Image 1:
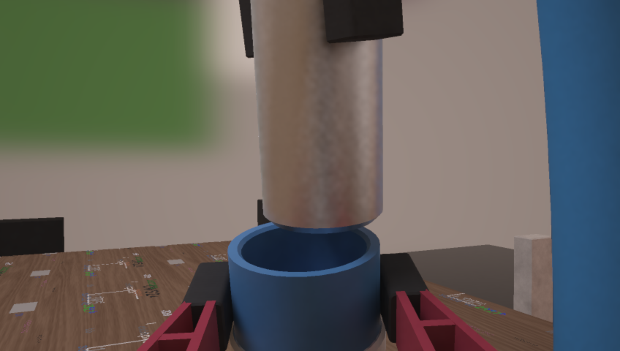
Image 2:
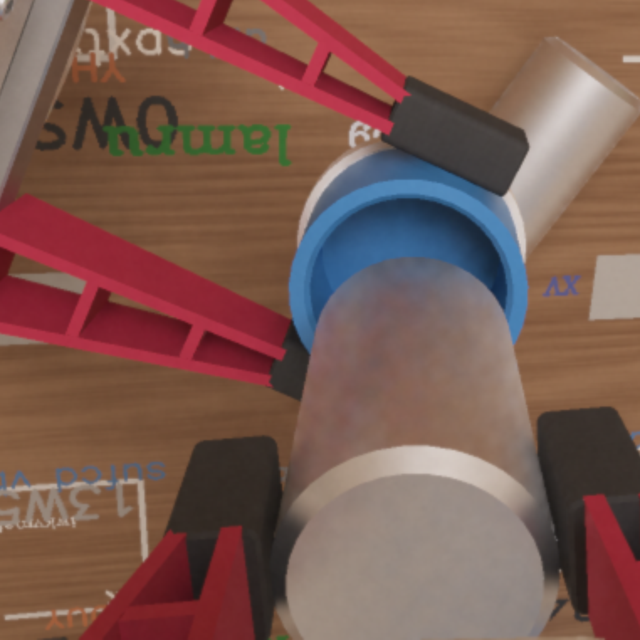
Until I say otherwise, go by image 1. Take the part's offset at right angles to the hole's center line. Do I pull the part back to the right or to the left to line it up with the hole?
left
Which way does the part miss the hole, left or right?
right
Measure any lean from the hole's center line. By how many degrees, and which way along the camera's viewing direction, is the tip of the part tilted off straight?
1.5° toward the camera
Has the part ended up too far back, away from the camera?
Yes
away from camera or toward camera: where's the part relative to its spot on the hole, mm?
away from camera, 3 mm
